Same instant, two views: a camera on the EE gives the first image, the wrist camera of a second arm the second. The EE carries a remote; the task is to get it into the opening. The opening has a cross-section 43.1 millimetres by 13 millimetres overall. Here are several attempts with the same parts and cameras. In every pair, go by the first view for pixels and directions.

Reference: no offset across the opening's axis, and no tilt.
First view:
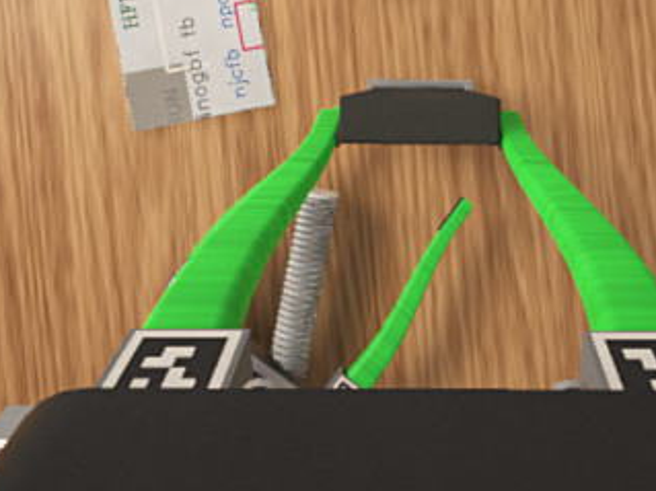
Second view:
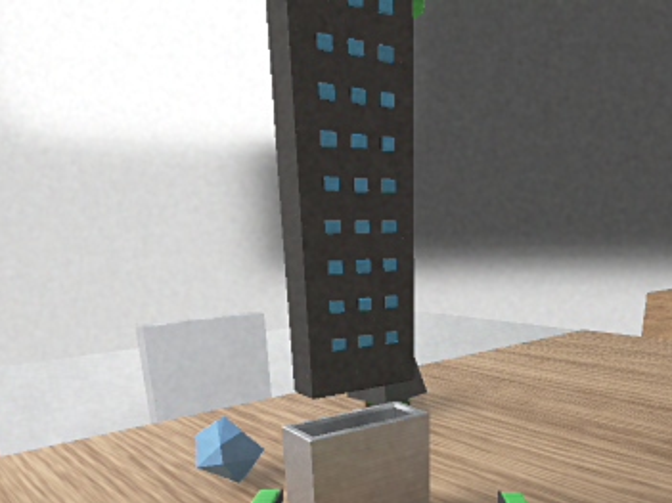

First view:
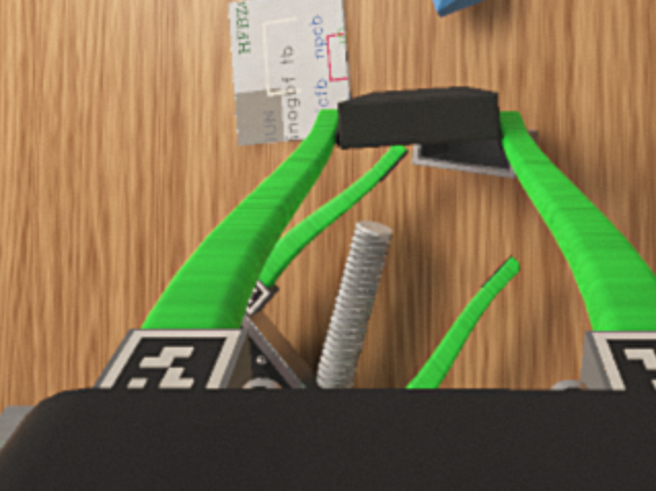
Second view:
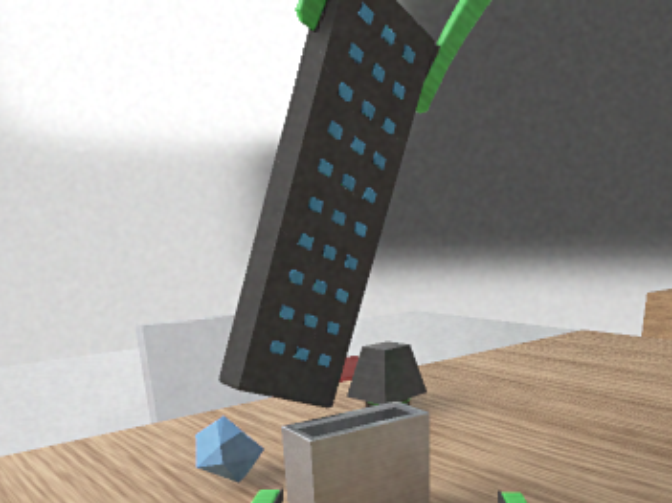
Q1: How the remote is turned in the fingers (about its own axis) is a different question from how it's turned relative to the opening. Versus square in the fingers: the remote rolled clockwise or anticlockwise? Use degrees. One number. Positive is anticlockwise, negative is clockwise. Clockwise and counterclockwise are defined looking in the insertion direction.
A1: 4.3
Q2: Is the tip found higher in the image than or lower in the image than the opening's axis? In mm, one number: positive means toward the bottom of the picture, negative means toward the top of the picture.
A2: -23.1
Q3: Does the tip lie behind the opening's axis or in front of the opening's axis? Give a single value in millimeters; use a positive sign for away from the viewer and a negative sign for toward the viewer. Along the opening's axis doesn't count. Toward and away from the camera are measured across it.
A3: 17.2
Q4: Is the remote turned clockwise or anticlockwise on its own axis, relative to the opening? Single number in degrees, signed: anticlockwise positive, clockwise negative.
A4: 9.2
